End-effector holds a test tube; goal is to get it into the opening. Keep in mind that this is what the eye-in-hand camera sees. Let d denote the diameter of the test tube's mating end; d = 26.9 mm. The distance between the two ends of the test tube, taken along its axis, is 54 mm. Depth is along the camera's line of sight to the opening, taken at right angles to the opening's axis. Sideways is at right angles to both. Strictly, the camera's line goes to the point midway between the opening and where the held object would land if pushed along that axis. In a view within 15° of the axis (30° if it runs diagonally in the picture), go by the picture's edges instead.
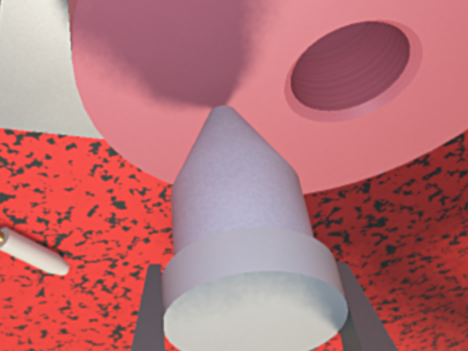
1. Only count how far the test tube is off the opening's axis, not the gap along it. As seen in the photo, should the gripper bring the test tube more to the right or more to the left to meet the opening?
It should bring it more to the right.
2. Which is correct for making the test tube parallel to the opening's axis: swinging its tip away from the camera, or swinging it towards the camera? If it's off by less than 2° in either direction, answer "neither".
Towards
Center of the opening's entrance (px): (352, 75)
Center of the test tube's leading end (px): (222, 116)
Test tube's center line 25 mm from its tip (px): (235, 197)
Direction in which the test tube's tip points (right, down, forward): [-0.01, -0.74, 0.67]
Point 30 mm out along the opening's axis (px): (399, 176)
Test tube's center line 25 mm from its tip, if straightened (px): (245, 202)
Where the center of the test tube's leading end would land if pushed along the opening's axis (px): (219, 103)
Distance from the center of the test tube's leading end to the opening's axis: 31.4 mm
